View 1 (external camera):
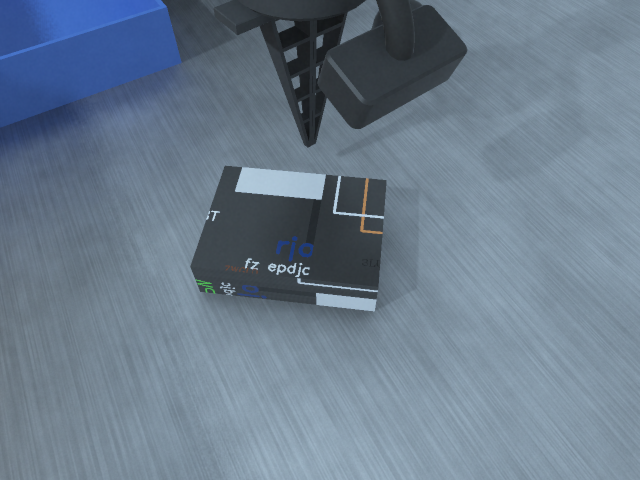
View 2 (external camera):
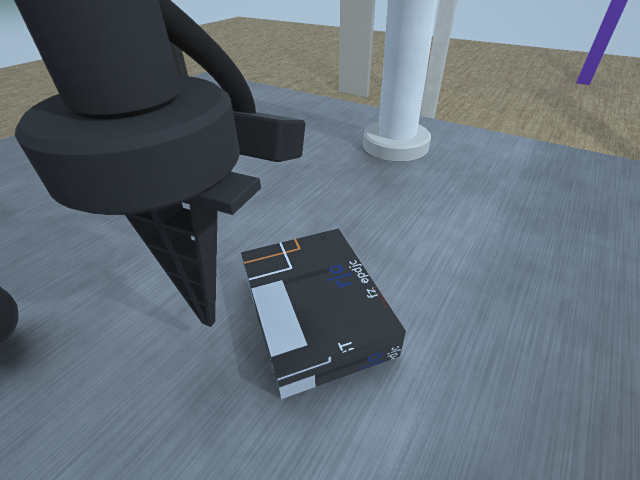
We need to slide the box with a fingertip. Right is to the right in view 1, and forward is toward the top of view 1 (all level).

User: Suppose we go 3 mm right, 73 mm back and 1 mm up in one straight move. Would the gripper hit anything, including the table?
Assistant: Yes.
